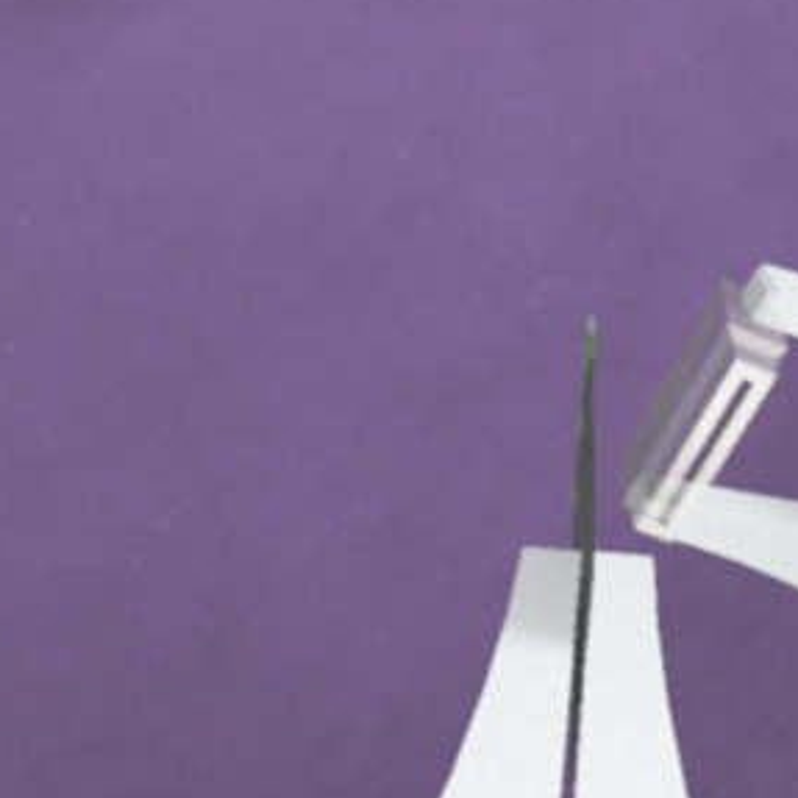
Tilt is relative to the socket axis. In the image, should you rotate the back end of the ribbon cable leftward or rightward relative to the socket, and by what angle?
Leftward, 3°
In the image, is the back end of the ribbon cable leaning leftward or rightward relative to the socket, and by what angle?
Rightward, 3°
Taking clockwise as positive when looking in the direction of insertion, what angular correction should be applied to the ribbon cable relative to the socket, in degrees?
21°
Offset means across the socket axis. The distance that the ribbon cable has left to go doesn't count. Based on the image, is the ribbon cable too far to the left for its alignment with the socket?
Yes
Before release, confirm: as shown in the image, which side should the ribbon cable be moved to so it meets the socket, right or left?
Right
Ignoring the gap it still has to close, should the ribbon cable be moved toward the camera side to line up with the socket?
No
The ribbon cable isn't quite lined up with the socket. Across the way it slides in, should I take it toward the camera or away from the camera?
away
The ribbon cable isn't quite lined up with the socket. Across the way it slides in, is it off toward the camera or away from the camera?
toward
